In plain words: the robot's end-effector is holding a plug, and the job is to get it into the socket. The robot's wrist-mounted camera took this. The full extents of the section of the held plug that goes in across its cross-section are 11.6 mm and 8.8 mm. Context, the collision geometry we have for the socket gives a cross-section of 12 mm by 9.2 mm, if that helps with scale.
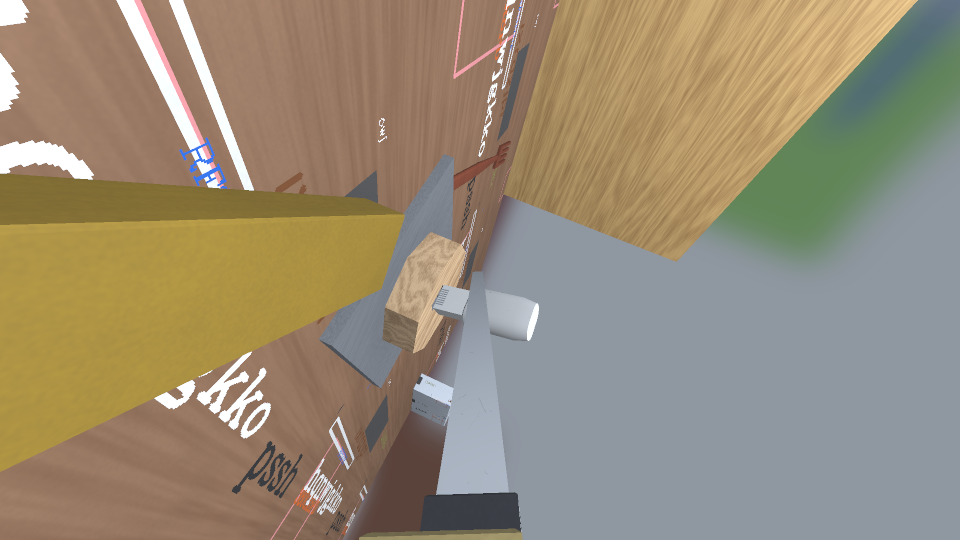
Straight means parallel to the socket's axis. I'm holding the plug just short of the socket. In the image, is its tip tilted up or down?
Down
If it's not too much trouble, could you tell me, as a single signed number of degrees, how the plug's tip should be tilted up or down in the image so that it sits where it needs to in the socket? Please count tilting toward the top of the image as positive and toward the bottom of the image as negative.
+9°
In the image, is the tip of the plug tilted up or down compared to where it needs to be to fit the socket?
down
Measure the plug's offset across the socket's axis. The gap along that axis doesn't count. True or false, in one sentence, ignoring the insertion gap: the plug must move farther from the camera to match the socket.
True, it must move farther from the camera.
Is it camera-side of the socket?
Yes.
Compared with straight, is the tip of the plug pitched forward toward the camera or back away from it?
The tip is pitched back away from the camera.
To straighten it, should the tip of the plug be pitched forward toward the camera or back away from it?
The tip should be pitched forward toward the camera.
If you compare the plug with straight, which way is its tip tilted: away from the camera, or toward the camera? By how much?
Away from the camera, 19 degrees
